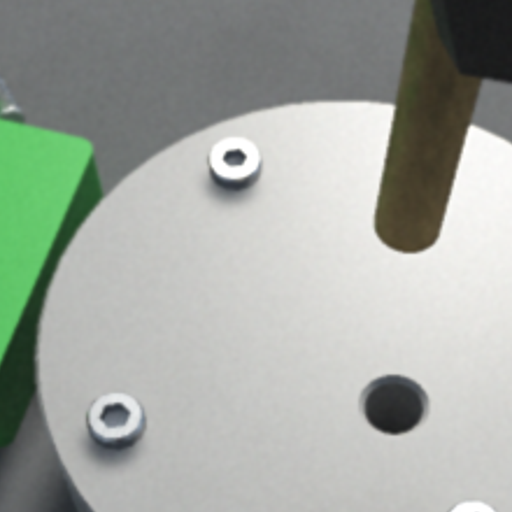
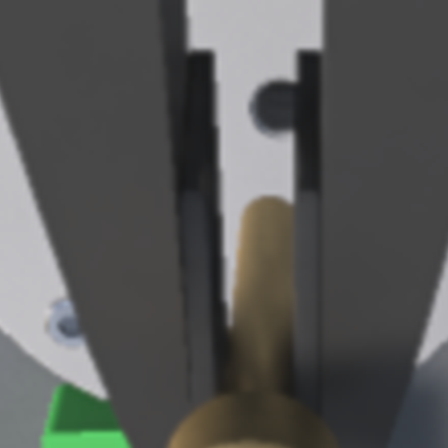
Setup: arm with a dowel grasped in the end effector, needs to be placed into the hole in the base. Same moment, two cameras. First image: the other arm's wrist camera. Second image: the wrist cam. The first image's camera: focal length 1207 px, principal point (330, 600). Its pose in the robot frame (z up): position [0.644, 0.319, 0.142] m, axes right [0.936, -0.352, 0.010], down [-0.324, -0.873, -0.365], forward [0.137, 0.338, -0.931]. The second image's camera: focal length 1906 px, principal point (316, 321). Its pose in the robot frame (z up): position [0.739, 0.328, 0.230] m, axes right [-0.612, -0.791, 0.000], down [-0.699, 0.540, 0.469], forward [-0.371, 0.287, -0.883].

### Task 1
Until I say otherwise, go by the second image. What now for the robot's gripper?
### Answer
Tilt the dowel's rear end 5° away from the camera, pivoting on its tip. Shift the dowel 0.9 mm right and 0.9 mm towards the camera. Then push it straight in.
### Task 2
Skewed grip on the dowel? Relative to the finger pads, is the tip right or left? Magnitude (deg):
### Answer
0°
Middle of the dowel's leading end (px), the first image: (407, 224)
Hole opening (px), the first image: (393, 405)
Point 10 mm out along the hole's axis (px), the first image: (399, 356)
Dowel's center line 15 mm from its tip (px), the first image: (435, 103)
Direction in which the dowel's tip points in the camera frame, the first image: [-0.09, 0.34, 0.94]
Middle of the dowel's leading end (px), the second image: (270, 223)
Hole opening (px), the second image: (283, 108)
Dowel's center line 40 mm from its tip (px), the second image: (259, 391)
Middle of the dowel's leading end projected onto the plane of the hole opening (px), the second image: (275, 115)
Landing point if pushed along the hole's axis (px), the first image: (388, 396)
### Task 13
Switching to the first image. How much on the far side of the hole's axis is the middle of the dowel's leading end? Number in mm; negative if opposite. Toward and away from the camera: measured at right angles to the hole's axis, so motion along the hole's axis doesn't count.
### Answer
1.0
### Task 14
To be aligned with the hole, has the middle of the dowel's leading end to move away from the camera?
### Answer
No
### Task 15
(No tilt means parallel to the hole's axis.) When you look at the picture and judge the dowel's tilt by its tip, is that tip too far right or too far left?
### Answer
The tip is too far left.
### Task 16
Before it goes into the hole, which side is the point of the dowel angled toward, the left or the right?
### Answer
It's angled toward the left.
